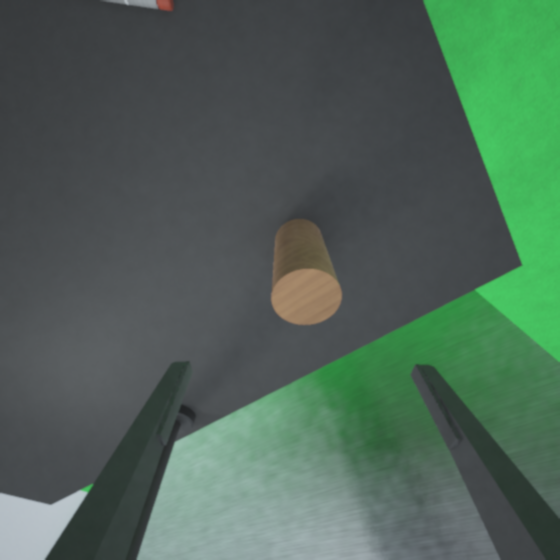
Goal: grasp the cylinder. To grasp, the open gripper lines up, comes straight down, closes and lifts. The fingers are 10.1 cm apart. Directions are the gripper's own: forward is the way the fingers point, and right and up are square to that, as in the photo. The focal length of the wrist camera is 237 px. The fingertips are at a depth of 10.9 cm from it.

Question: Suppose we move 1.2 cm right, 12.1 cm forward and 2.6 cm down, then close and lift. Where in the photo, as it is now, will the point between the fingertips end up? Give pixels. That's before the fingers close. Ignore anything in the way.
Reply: [304, 276]

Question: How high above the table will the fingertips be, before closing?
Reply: 7.8 cm

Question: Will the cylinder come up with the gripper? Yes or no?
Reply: Yes
